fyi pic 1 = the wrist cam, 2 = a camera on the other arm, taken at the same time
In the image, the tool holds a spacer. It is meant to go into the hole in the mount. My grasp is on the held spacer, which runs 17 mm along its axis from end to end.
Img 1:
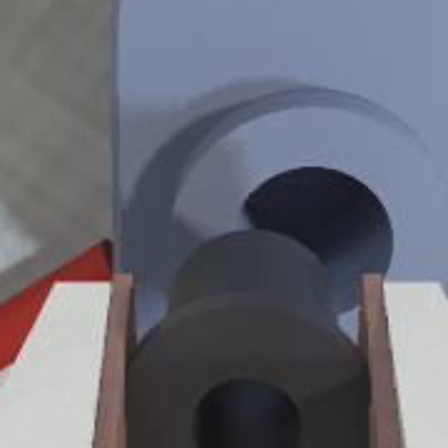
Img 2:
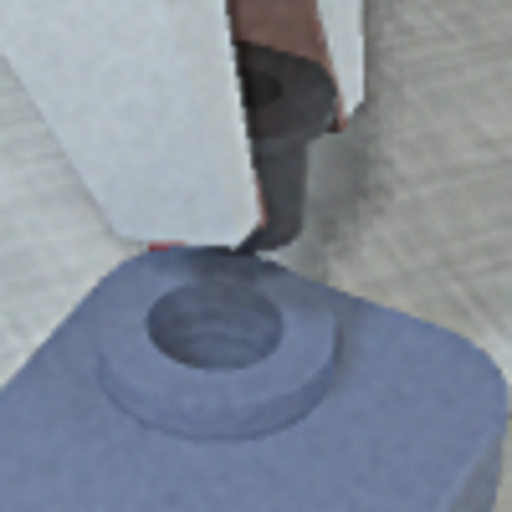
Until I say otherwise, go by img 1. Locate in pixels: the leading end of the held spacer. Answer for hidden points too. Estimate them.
[253, 307]

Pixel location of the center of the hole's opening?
[312, 243]

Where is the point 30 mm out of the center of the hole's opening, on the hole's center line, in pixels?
[331, 424]

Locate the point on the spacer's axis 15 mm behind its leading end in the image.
[247, 410]

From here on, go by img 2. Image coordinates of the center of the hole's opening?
[215, 325]

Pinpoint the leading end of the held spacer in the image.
[240, 216]

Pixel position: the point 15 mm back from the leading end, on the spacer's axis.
[244, 105]

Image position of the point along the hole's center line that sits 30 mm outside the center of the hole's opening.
[225, 113]

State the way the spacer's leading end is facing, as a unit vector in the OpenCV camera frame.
[0.01, 0.81, 0.59]

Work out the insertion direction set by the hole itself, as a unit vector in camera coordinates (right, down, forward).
[-0.01, 0.78, 0.63]

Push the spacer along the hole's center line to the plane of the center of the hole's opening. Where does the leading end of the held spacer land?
[236, 296]

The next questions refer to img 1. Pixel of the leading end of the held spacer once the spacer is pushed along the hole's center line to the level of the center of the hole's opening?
[252, 246]

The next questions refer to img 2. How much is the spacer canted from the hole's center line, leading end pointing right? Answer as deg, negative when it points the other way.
1

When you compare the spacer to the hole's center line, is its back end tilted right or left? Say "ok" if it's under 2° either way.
ok

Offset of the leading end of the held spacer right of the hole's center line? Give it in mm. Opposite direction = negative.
2.2

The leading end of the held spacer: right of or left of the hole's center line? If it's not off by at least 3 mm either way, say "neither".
neither

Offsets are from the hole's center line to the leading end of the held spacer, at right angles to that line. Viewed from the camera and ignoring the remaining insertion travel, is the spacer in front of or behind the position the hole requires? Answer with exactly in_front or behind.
behind

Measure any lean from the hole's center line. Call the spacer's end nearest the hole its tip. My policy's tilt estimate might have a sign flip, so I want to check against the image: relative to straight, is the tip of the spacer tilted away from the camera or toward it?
The tip is tilted toward the camera.

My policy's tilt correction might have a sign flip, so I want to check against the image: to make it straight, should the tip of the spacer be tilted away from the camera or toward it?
The tip should be tilted away from the camera.
